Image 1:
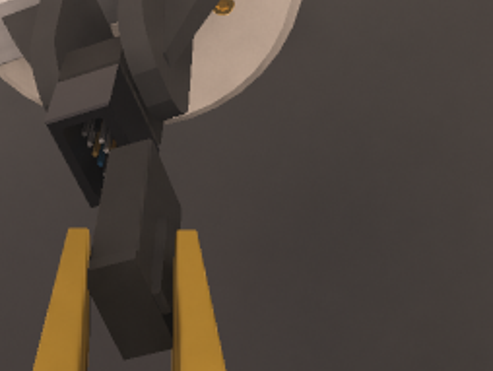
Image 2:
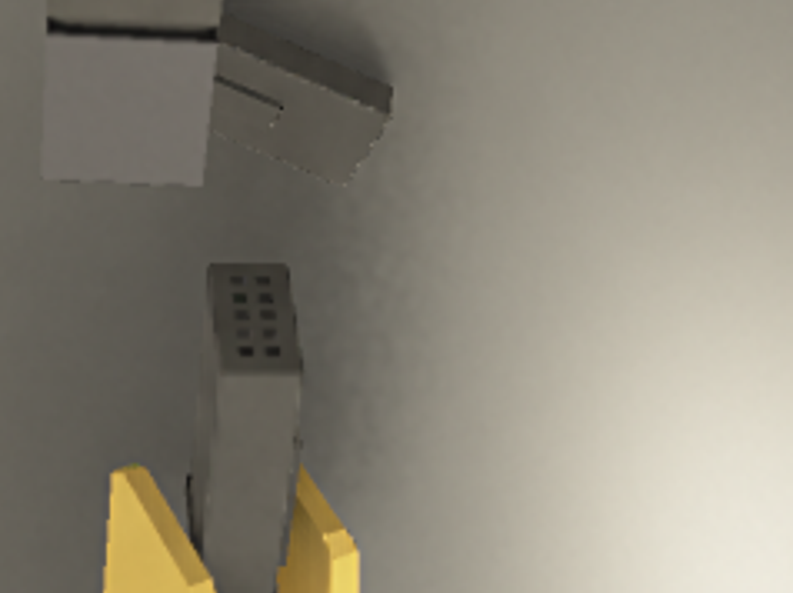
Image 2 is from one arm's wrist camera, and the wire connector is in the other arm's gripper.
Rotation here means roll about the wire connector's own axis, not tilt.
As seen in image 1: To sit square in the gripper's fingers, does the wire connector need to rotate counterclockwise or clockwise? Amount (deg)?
21.6° clockwise
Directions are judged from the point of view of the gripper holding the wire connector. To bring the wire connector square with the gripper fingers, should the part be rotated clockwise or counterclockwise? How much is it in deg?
21.6° clockwise
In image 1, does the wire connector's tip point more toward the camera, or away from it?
Away
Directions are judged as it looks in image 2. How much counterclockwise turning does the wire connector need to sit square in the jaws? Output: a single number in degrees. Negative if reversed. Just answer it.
21.6
